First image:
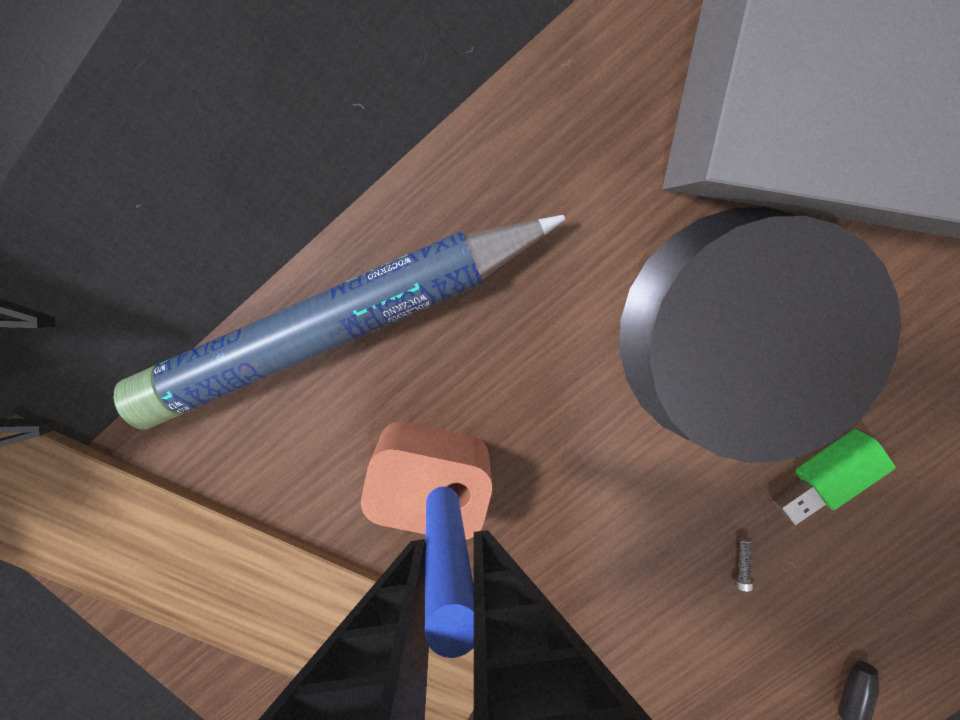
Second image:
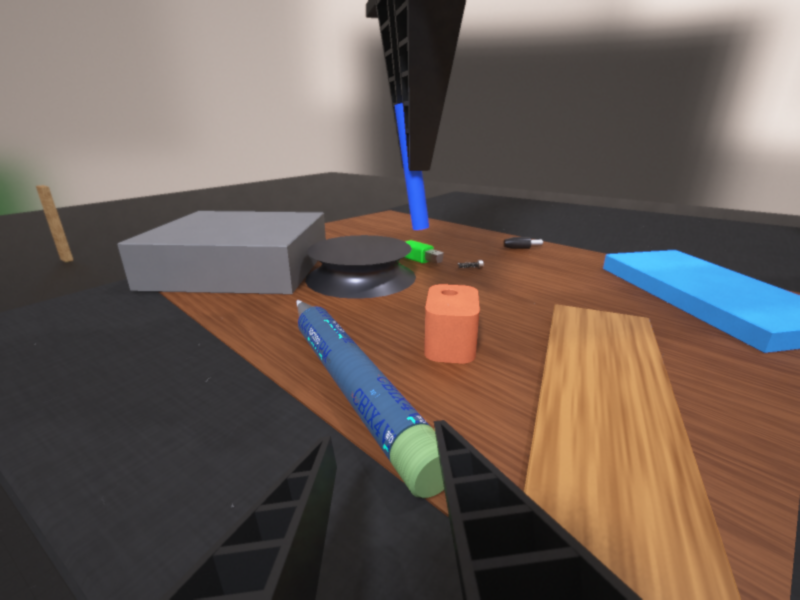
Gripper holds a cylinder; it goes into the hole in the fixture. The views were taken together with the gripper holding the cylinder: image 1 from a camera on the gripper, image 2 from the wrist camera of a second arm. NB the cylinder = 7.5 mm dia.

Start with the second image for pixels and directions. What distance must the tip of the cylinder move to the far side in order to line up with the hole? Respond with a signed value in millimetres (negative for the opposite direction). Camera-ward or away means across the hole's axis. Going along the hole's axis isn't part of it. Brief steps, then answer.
The second image: tip at (420, 227), hole at (449, 292)
The first image: tip at (442, 502), hole at (456, 496)
Let g be the gap along the axis, d the offset away from the second image's camera, and s the offset to the right in the second image
s ≈ -14.4 mm
In the second image it looks 28.2 mm out along the axis: 0.93 g + 0.38 d + 0.01 s = 28.2
In the first image it looks -3.1 mm across the axis (right is positive): 0.99 d - 0.14 s = -3.1
Solving: g = 32.6 mm, d = -5.2 mm
=> 5.2

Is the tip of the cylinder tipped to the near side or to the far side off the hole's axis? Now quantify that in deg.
Near side, 2°

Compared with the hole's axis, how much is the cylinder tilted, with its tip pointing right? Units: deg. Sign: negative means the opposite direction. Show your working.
Tip at (420, 227)
20 mm back along its center line: (414, 182)
If it were straight, that would be at (421, 182)
The difference has a component of 7.3 px left
At about 2.32 px/mm, that's 7.3 / 2.32 = 3.1 mm
Its back end leans asin(3.1 / 20) = 9° that way, so its tip points right
=> 9
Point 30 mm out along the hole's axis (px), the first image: (454, 555)
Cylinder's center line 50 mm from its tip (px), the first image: (452, 626)
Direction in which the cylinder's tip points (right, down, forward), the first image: [-0.09, -0.08, 0.99]
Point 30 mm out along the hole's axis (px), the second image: (452, 231)
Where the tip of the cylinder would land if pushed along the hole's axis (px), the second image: (419, 295)
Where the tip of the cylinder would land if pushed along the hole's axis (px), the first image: (447, 447)

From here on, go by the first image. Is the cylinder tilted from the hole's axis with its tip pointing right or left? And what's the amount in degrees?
Left, 3°

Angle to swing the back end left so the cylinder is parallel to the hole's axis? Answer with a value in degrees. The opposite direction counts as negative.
3
